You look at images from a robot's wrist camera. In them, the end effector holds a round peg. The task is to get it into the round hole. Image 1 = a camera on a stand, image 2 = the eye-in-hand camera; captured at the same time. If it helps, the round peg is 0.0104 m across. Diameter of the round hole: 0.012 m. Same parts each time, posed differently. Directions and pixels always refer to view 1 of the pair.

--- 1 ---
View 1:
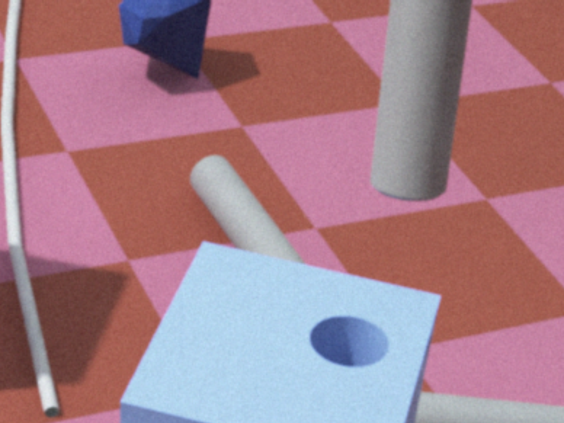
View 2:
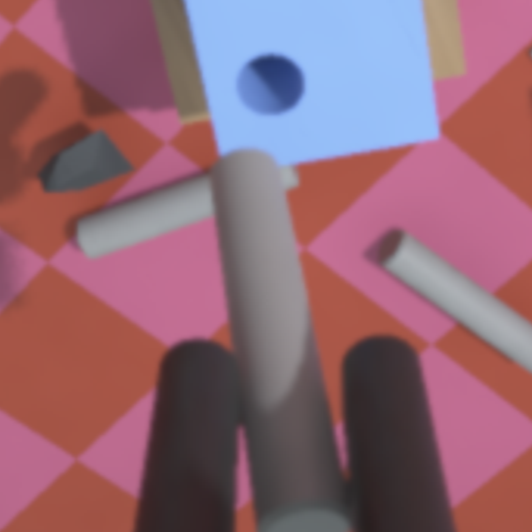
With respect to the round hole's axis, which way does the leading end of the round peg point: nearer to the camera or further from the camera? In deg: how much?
Nearer, 13 degrees
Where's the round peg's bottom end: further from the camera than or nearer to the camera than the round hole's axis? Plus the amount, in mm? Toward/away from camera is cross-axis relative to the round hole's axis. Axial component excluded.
Nearer, 2.0 mm
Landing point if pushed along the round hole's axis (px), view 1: (378, 354)
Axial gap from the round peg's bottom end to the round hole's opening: 29.2 mm

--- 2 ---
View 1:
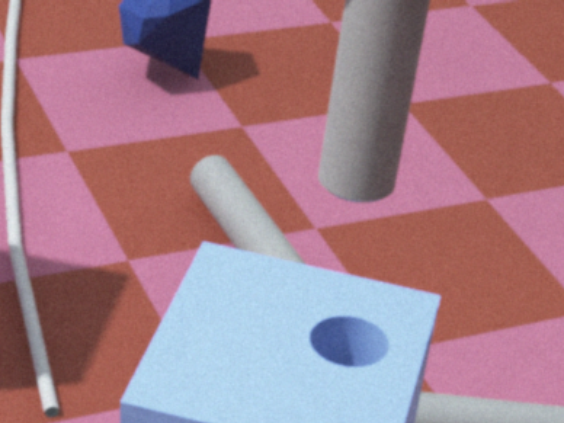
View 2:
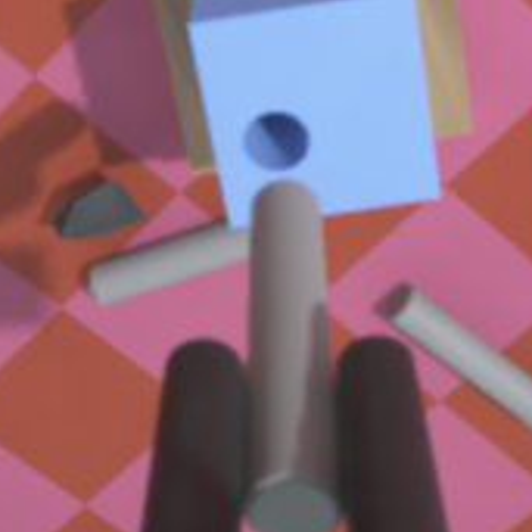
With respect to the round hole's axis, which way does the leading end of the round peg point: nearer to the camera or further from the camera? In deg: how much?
Nearer, 4 degrees
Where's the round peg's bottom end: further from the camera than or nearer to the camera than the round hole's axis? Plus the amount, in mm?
Nearer, 4.3 mm
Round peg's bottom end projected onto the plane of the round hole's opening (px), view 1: (330, 356)
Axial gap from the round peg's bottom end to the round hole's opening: 30.1 mm

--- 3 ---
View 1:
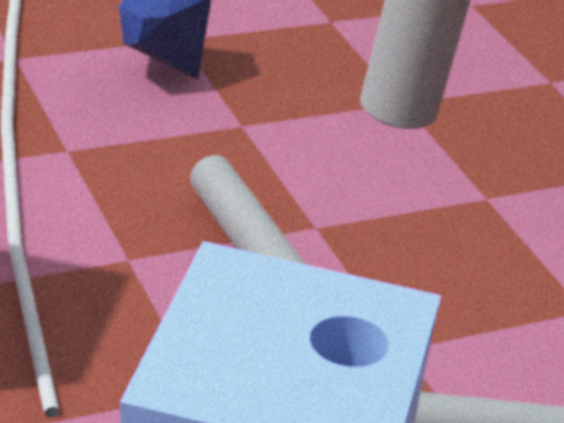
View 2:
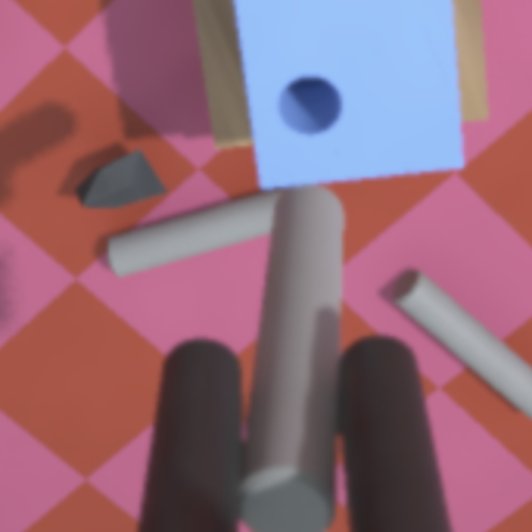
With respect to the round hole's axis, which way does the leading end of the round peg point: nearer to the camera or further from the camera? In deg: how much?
Nearer, 3 degrees
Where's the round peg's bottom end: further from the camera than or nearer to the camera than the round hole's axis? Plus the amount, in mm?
Nearer, 0.8 mm
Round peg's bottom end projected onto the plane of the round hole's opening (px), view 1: (358, 345)
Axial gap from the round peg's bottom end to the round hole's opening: 40.1 mm

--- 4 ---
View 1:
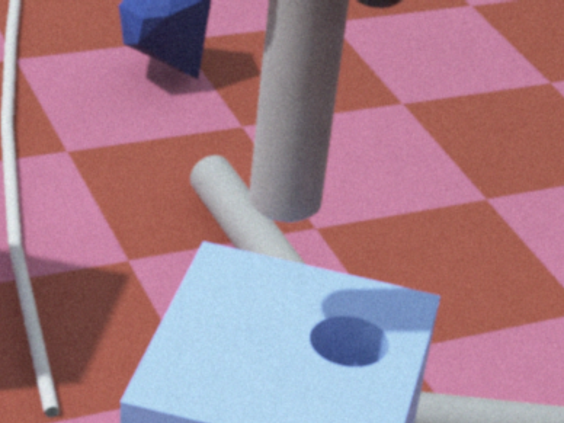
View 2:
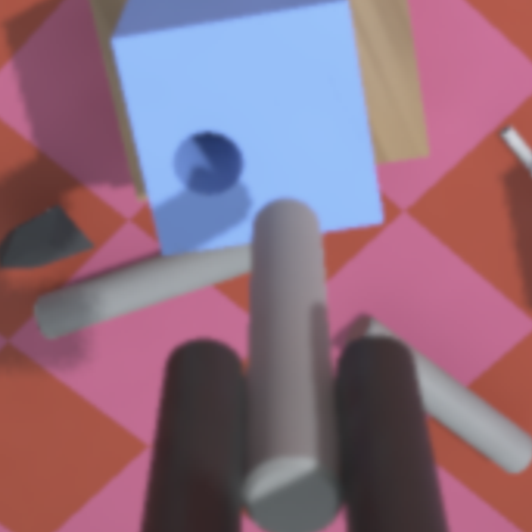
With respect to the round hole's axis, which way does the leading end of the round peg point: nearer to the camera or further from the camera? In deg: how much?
0 degrees
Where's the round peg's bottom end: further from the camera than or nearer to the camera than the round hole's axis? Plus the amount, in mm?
Further, 4.5 mm
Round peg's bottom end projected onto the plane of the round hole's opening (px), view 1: (272, 311)
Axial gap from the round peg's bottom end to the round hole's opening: 19.7 mm
